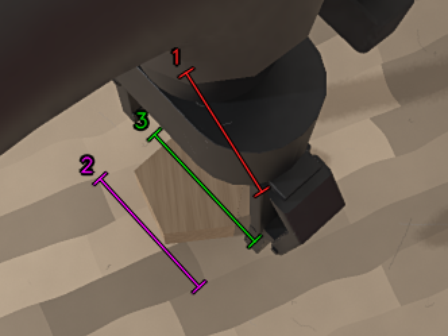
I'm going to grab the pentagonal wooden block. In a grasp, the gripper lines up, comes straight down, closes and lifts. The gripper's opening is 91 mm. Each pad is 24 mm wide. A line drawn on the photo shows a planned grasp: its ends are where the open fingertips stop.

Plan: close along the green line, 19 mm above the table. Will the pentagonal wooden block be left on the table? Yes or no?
No
